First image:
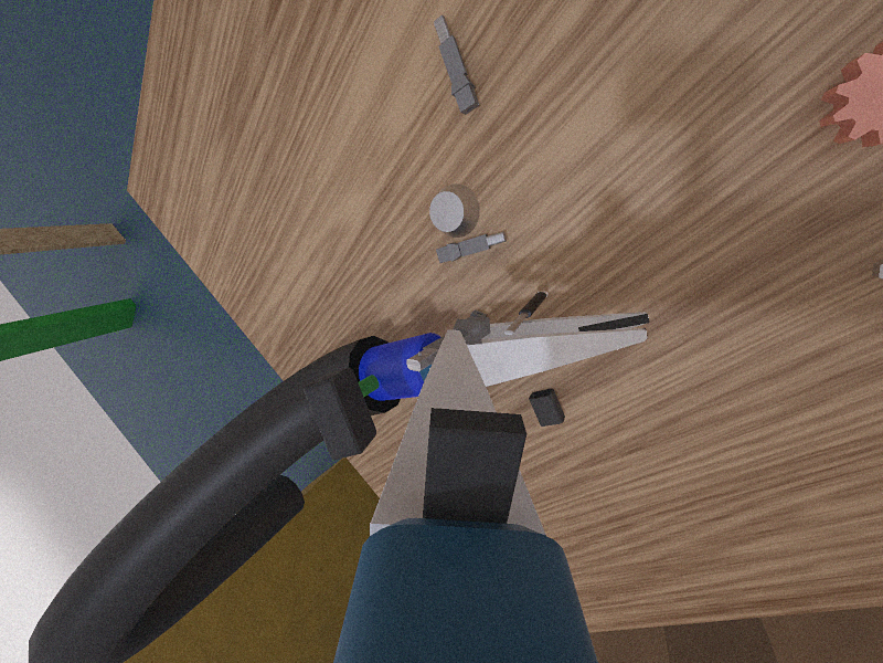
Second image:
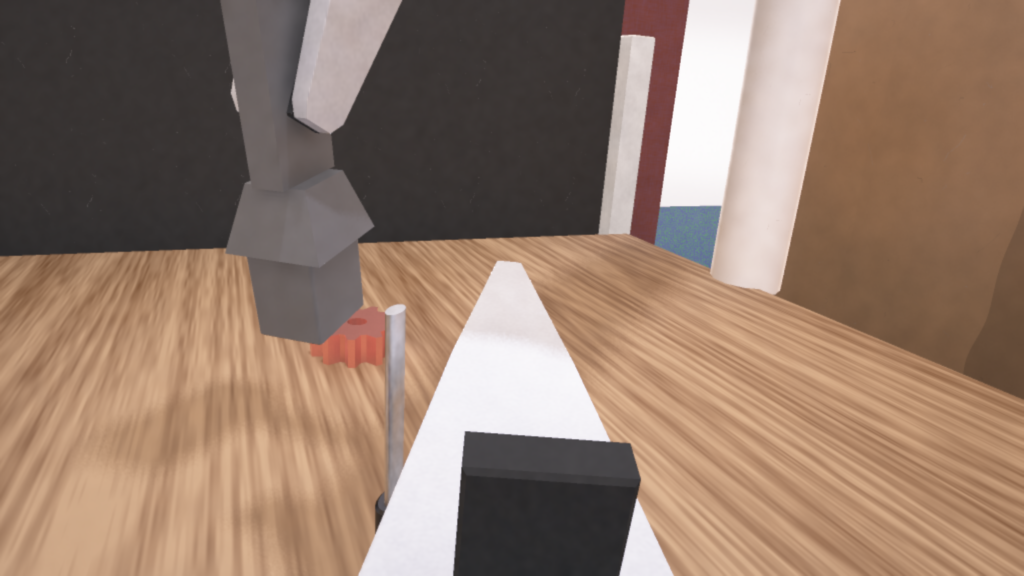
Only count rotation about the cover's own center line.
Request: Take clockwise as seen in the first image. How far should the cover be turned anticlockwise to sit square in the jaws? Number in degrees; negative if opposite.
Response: -13
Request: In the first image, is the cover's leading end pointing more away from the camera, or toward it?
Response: away
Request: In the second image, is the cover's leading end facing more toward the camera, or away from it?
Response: away
